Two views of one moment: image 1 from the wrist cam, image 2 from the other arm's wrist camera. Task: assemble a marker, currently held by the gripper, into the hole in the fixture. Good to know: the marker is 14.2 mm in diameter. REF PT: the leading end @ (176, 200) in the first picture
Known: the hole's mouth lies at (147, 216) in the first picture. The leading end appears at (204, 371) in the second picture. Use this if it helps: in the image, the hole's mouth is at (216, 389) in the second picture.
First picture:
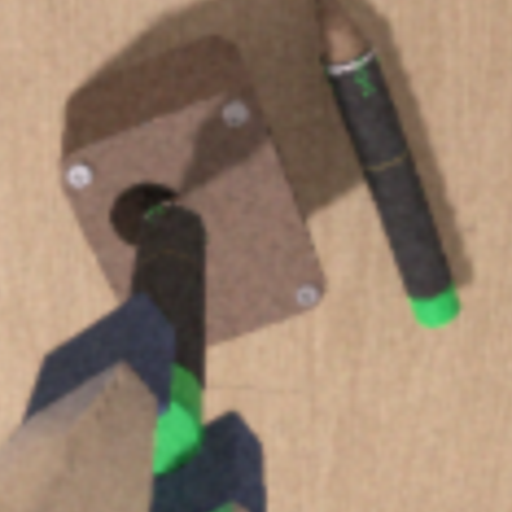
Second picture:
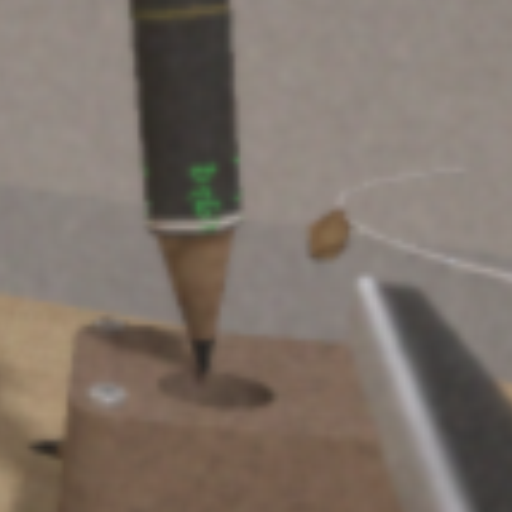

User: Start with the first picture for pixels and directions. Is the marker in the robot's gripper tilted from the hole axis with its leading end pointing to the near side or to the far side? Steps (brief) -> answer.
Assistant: If it were straight, the marker would be seen about 27° from end-on
It's seen about 18° from end-on
Its tail end leans 27 - 18 = 9° to the near side, so its leading end points to the far side
So: Far side

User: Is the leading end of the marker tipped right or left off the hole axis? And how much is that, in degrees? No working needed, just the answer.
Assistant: 4 degrees right

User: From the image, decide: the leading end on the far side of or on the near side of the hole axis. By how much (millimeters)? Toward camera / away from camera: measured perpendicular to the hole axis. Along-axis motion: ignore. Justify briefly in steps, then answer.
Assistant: The first picture: leading end at (176, 200), hole at (147, 216)
The second picture: leading end at (204, 371), hole at (216, 389)
Let g be the gap along the axis, d the offset away from the first picture's camera, and s the offset to the right in the first picture
s ≈ 7.0 mm
In the first picture it looks -3.1 mm out along the axis: 0.46 g + 0.89 d - 0.03 s = -3.1
In the second picture it looks 2.5 mm out along the axis: 0.95 g - 0.05 d + 0.3 s = 2.5
Solving: g = 0.2 mm, d = -3.4 mm
So: 3.4 mm to the near side
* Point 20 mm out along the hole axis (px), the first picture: (150, 258)
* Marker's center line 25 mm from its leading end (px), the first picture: (173, 236)
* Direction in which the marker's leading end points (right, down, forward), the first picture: [0.12, -0.28, 0.95]
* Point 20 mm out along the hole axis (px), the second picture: (231, 257)
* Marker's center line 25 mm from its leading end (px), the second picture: (193, 212)
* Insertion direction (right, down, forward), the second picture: [-0.08, 0.95, 0.29]
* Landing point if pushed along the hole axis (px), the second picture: (204, 373)
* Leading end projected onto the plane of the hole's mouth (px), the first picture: (176, 199)

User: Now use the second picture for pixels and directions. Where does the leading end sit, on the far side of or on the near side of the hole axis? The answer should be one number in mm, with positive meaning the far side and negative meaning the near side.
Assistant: 7.5

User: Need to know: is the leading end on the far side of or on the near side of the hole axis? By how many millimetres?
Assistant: 7.5 mm to the far side
